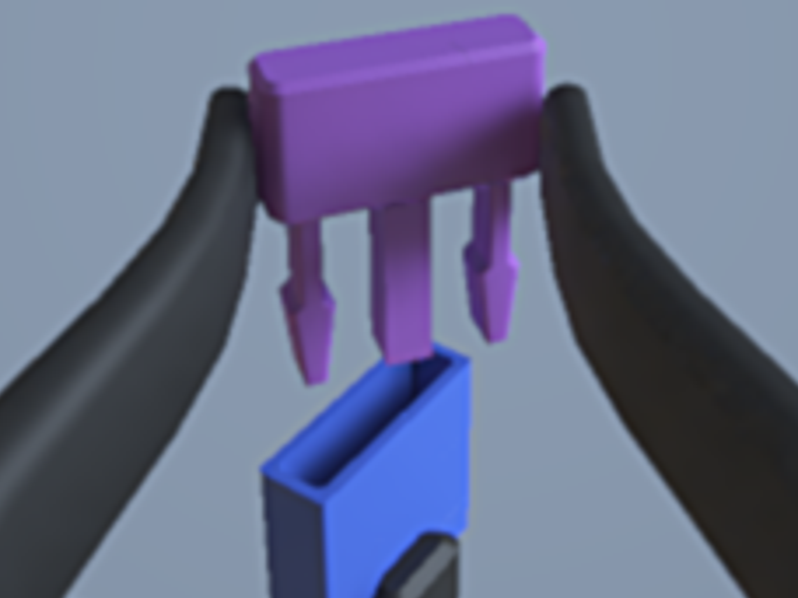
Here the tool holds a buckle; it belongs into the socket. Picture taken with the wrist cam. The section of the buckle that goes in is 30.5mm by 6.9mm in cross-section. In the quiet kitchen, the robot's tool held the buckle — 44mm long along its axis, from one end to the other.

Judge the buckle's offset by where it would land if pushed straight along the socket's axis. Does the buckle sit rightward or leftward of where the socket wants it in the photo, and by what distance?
Rightward, 4.1 mm
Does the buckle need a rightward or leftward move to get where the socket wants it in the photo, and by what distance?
Leftward, 4.1 mm
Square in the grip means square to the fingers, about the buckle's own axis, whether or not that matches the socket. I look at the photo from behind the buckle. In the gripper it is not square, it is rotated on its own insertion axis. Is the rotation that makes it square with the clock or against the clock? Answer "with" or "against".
with
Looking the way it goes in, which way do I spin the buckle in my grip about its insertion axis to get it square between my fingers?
Clockwise
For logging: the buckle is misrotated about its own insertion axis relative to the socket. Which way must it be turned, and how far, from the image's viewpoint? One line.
counterclockwise 35 degrees
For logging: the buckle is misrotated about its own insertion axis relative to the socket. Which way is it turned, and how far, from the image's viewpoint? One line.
clockwise 35 degrees
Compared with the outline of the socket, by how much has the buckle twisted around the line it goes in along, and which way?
Clockwise, 35°.
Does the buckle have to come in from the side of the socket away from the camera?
No
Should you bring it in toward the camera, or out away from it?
Out away from it
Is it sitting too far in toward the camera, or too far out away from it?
Too far in toward the camera
